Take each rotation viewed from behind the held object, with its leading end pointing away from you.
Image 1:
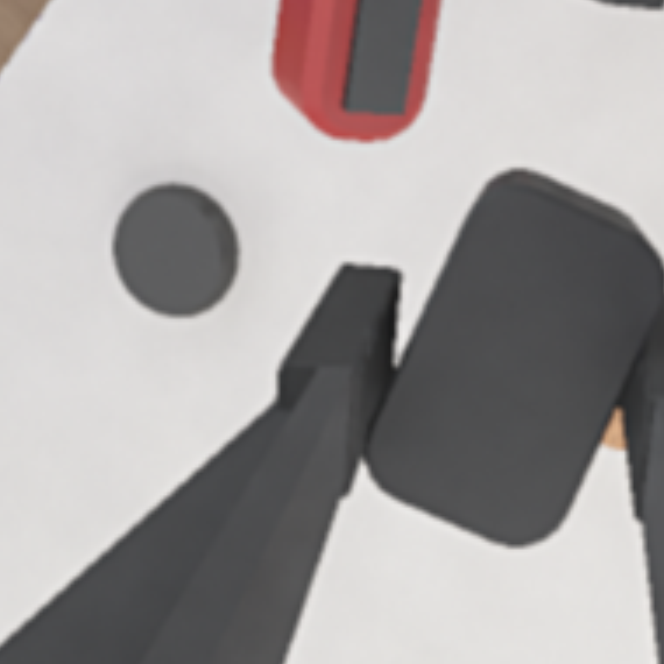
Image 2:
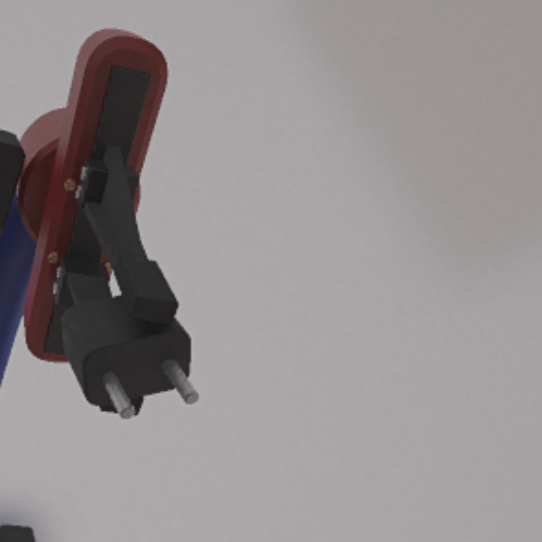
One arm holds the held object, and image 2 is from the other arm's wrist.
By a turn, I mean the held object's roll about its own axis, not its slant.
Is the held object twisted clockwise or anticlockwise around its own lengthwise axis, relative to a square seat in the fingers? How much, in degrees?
19° clockwise
